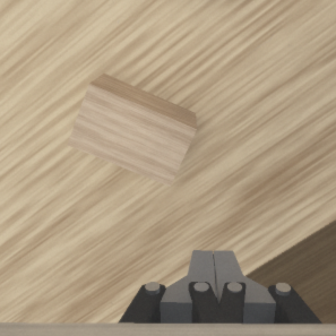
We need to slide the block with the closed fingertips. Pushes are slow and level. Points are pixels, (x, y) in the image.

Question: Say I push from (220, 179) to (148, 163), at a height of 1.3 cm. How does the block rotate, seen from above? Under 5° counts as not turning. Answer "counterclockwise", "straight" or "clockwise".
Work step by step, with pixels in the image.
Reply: In the image, it goes mostly left.
The center of mass is at (136, 127). Projected to the push's height, it's at (137, 123).
The push's line passes below the center of mass.
Pushing left, below the center of mass, turns it clockwise.
Answer: clockwise
